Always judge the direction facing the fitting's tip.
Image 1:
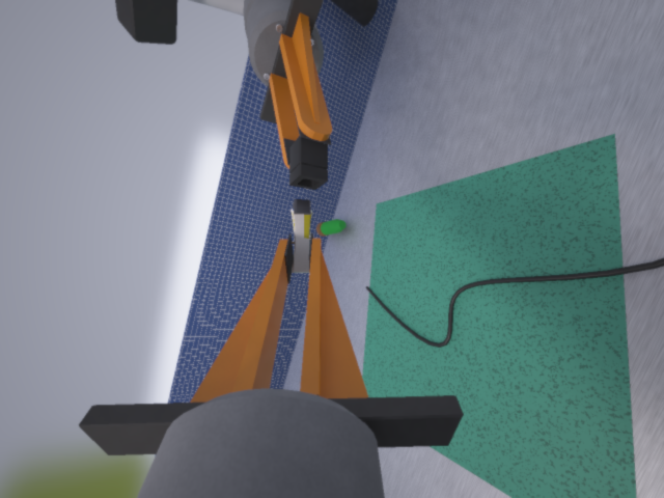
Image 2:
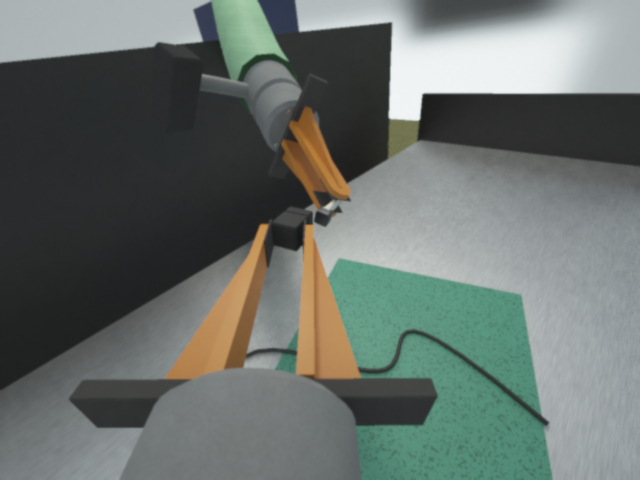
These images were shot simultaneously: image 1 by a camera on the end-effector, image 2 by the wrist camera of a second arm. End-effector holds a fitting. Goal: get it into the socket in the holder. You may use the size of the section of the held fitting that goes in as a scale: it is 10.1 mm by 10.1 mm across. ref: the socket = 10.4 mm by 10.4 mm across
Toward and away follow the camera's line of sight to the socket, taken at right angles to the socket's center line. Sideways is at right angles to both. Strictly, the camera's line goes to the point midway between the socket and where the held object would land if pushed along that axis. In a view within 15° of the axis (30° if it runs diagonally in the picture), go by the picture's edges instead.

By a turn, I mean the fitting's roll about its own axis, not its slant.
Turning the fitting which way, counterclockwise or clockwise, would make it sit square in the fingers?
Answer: Clockwise
